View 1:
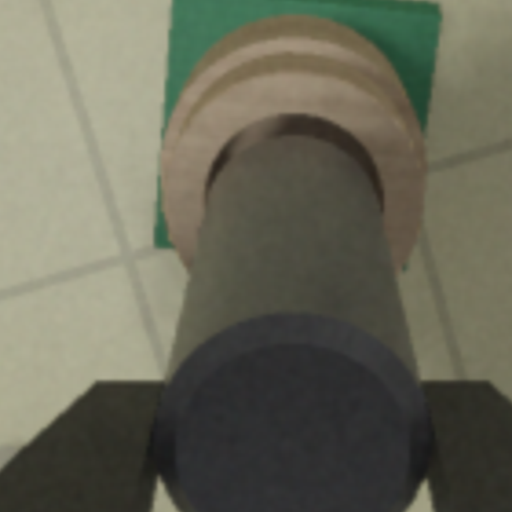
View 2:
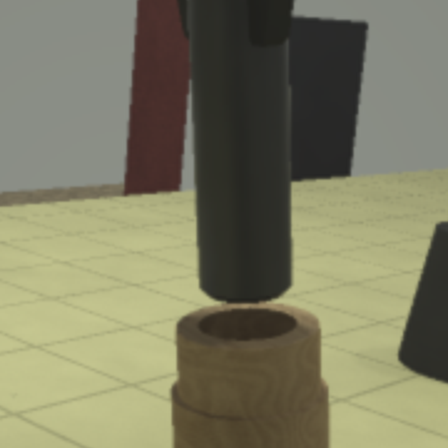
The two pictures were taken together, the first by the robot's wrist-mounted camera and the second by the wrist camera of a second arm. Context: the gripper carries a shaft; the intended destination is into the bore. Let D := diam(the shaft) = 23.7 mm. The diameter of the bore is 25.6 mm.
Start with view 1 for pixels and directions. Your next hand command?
It's lined up and straight, so push it straight in.
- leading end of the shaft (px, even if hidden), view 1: (292,218)
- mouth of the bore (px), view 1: (293,202)
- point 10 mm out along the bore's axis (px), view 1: (293,221)
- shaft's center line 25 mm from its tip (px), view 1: (292,273)
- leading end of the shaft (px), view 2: (245,292)
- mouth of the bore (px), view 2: (247,323)
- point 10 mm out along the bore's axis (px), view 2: (246,286)
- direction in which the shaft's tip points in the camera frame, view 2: [0.05, 0.96, 0.27]
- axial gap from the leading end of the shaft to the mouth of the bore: 8 mm
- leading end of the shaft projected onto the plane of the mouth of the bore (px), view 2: (246,323)
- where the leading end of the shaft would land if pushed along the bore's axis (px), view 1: (292,203)
